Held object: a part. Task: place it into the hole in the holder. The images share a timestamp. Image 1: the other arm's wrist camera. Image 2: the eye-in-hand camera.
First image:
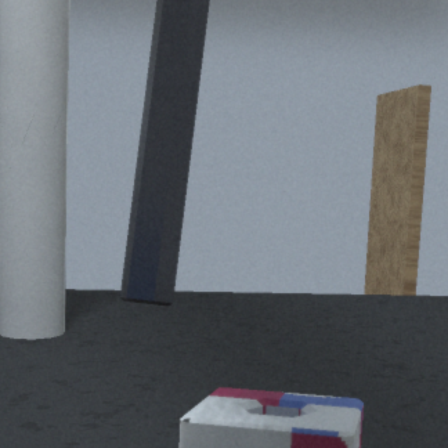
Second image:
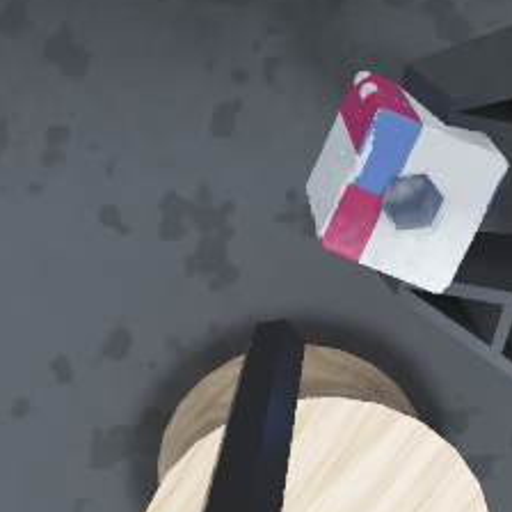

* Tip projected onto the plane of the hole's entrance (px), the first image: (143, 378)
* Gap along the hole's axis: 0.0099 m
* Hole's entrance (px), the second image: (412, 204)
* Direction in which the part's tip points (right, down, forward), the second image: [0.14, -0.23, 0.96]
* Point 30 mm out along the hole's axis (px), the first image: (290, 143)
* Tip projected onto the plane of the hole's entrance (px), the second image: (272, 314)
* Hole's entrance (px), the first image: (277, 407)
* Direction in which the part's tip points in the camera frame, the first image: [-0.12, 0.99, -0.04]
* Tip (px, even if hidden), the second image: (276, 345)
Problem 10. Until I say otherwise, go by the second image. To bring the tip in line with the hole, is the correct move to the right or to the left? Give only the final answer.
Right
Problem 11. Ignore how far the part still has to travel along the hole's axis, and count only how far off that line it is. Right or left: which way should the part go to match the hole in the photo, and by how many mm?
Right, 20.0 mm
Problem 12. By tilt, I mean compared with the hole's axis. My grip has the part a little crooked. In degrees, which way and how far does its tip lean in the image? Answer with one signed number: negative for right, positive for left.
-4°
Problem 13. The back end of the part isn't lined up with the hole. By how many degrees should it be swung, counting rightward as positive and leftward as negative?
+4°
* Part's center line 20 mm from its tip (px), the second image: (263, 402)
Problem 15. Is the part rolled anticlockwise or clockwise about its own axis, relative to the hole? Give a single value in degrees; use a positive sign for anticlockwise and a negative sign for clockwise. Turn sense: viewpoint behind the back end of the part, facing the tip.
4
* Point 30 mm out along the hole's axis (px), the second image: (454, 291)
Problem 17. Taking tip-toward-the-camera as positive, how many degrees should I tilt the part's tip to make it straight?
7 degrees
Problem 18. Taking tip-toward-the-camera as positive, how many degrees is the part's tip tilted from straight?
-7 degrees
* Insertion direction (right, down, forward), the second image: [0.03, -0.32, 0.95]
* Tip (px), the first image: (145, 303)
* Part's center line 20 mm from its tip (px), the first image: (164, 152)
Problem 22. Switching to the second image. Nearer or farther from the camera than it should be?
farther
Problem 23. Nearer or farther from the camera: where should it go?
nearer
